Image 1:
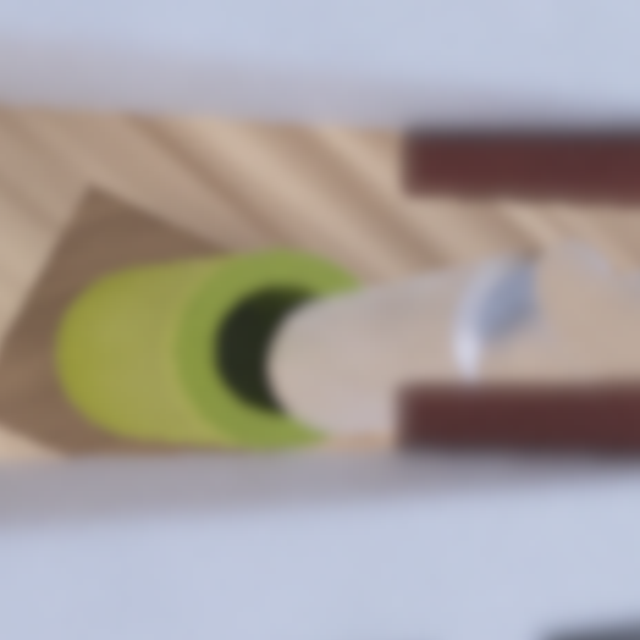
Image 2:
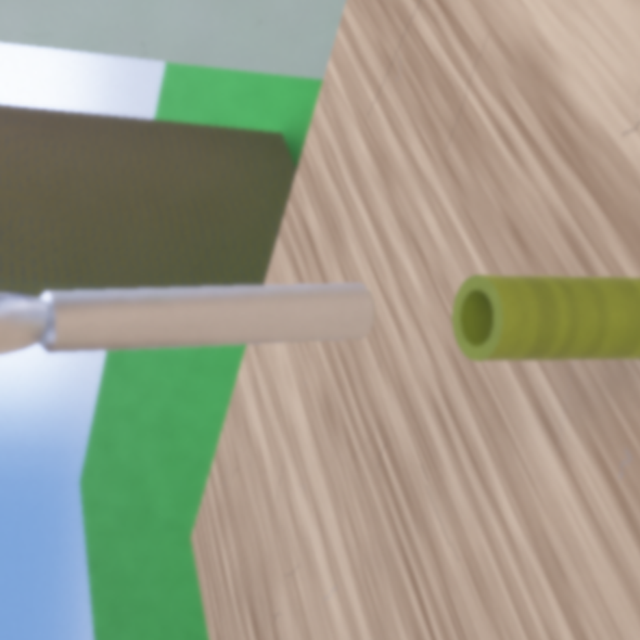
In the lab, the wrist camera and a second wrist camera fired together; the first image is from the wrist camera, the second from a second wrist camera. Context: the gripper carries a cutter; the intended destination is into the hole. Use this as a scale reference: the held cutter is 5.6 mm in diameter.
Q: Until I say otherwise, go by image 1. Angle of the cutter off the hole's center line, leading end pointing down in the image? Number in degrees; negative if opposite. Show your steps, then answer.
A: Leading end at (340,365)
30 mm back along its center line: (523,333)
If it were straight, that would be at (523,365)
The difference has a component of 31.7 px up in the image
At about 29.36 px/mm, that's 31.7 / 29.36 = 1.1 mm
Its tail end leans asin(1.1 / 30) = 2° that way, so its leading end points down in the image
Answer: 2
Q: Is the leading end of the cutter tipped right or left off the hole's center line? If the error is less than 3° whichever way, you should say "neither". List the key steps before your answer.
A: Leading end at (340,365)
30 mm back along its center line: (523,333)
If it were straight, that would be at (523,365)
The difference has a component of 0.1 px left
At about 30.12 px/mm, that's 0.1 / 30.12 = 0.0 mm
Its tail end leans asin(0.0 / 30) = 0° that way
Answer: neither
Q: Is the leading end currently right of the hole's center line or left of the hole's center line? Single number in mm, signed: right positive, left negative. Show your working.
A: Leading end at (340,365), hole at (282,349)
Gap along the axis ≈ 12.9 mm
Pushed straight in, it lands at (278,365)
Its miss has a component of 3.4 px left
Scale that way ≈ 24.35 px/mm
Offset = 3.4 / 24.35 = 0.1 mm
Answer: -0.1
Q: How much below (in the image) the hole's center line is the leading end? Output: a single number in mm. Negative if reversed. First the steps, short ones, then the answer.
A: Leading end at (340,365), hole at (282,349)
Gap along the axis ≈ 12.9 mm
Pushed straight in, it lands at (278,365)
Its miss has a component of 16.1 px down in the image
Scale that way ≈ 22.98 px/mm
Offset = 16.1 / 22.98 = 0.7 mm
Answer: 0.7
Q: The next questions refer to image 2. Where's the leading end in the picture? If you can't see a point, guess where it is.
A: (364,310)
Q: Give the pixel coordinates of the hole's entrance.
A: (476,318)
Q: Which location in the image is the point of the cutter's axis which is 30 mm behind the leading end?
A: (70,321)
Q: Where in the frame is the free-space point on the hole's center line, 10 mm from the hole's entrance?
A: (389,317)
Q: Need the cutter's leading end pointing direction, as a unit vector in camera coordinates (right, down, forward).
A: [0.95, -0.03, 0.32]
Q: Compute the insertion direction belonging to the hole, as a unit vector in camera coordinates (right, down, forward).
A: [0.95, 0.00, 0.32]
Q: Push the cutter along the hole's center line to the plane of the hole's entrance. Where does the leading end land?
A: (477,311)
